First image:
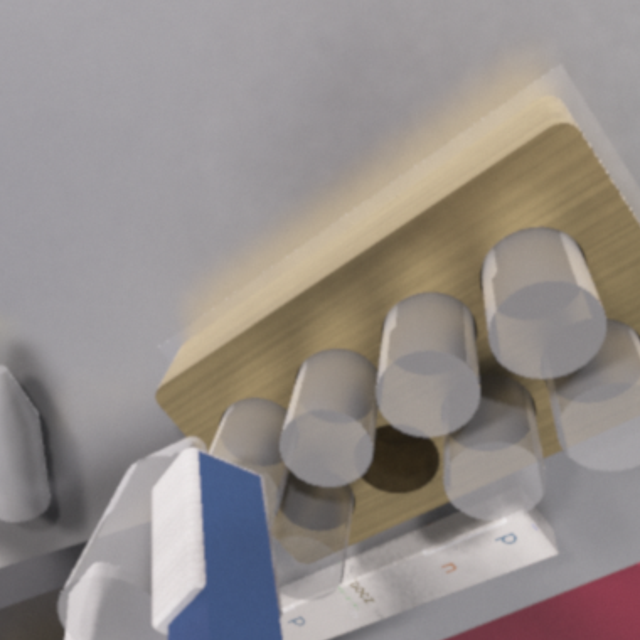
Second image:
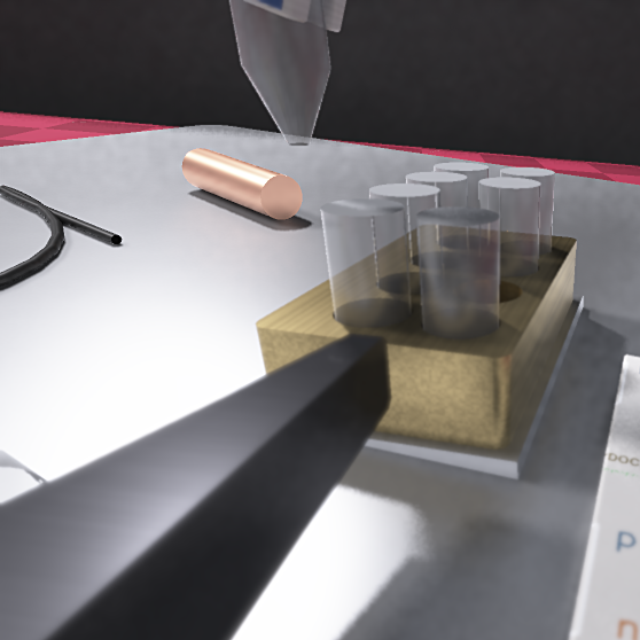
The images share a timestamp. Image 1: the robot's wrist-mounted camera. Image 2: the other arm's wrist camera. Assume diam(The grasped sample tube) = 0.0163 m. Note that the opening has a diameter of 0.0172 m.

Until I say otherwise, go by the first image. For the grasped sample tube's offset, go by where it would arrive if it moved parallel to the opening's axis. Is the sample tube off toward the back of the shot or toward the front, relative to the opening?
Toward the front
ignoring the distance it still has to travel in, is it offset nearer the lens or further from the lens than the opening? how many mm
nearer the lens, 15 mm
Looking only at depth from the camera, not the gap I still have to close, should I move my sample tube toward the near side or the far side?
Toward the far side.
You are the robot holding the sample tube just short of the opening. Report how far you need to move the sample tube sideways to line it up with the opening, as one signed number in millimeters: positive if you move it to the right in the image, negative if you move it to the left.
+37 mm
